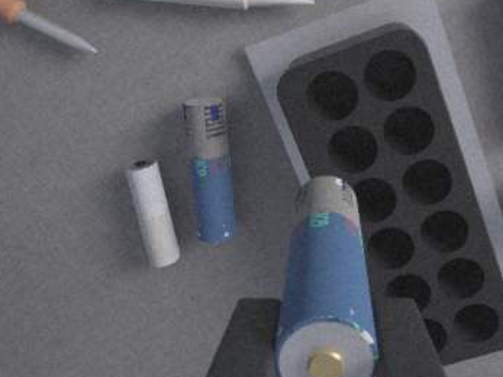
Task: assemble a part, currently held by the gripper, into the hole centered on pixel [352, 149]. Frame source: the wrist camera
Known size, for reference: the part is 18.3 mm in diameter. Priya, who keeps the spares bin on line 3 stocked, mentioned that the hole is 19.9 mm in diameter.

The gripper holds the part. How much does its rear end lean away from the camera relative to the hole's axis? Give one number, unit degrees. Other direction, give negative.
-1

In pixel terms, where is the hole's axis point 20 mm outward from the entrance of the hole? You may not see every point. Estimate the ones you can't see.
(353, 168)

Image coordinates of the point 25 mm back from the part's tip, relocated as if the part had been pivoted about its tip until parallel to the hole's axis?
(321, 247)

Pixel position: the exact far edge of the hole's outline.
(351, 173)

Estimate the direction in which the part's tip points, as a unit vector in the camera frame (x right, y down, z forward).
[0.00, -0.25, 0.97]

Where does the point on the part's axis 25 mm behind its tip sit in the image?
(326, 246)

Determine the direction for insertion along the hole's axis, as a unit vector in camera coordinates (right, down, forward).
[0.04, -0.27, 0.96]

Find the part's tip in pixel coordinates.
(326, 204)

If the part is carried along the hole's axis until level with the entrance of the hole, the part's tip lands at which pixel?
(331, 148)

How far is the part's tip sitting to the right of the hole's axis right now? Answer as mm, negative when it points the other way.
-8

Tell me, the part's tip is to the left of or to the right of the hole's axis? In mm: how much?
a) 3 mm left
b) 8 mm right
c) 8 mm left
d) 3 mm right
c

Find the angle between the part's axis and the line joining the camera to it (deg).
25

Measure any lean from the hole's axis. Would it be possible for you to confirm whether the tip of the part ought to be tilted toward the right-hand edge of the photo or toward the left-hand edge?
It ought to be tilted toward the right-hand edge.

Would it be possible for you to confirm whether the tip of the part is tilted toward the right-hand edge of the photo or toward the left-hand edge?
It is tilted toward the left-hand edge.
